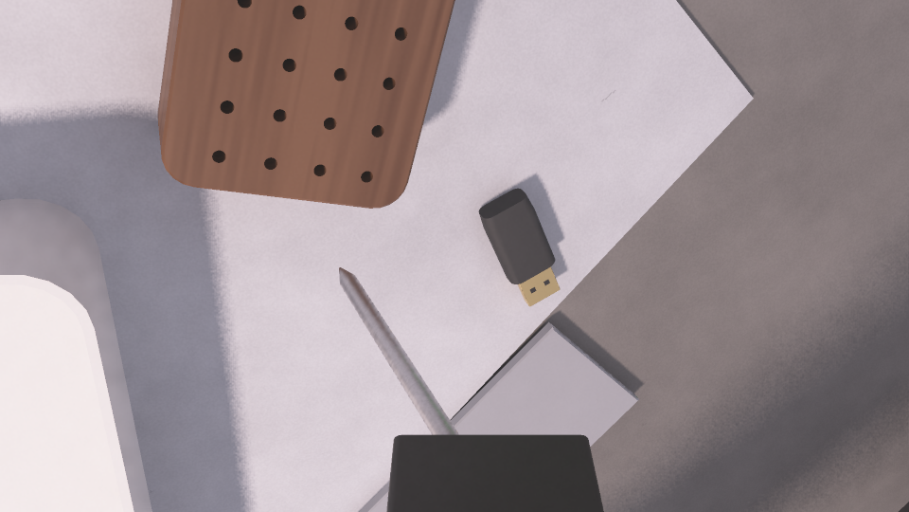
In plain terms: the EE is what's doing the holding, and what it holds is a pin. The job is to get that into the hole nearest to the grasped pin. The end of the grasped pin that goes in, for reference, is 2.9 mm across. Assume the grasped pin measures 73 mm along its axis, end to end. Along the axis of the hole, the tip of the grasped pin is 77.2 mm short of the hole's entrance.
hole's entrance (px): (279, 115)
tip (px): (340, 268)
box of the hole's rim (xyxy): [273, 109, 286, 122]
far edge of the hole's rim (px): (282, 121)
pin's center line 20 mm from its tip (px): (381, 334)
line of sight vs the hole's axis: 20°
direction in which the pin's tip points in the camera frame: [-0.41, -0.47, 0.78]
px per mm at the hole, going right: 4.2
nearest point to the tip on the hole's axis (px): (351, 263)
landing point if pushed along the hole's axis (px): (272, 118)
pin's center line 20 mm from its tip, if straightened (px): (369, 332)
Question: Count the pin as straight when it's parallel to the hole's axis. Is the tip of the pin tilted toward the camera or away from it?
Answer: toward
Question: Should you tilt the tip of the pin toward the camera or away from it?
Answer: away
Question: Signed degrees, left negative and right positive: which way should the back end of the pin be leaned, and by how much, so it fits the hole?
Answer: -4°
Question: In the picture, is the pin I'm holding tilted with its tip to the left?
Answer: Yes
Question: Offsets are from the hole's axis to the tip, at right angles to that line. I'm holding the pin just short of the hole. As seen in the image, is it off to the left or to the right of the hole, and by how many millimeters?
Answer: To the left, 1.9 mm
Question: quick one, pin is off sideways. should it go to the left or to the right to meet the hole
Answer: to the right
